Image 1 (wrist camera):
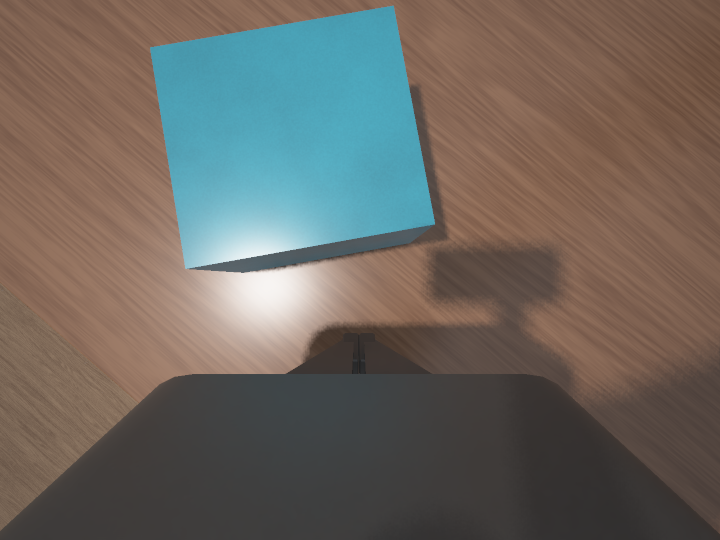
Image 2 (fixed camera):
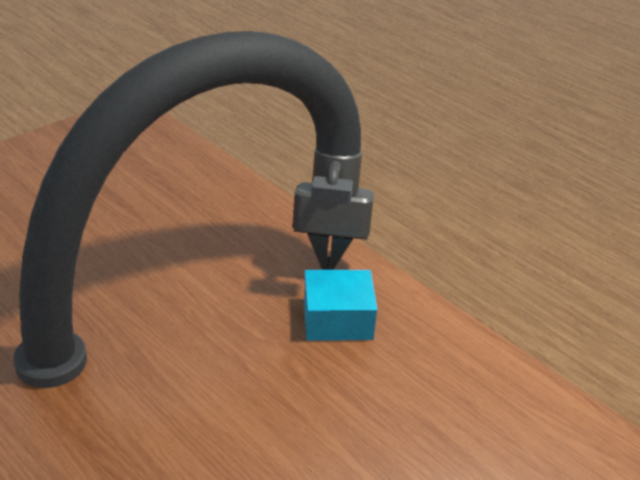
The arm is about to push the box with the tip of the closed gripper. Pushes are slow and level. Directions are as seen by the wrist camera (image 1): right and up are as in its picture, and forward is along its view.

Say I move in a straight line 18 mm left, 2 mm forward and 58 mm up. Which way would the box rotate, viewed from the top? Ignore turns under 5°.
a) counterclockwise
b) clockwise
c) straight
c

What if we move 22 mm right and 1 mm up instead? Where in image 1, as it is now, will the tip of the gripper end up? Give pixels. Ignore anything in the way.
(402, 337)

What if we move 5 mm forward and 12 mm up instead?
(359, 315)

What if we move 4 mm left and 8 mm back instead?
(351, 343)

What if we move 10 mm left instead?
(339, 339)
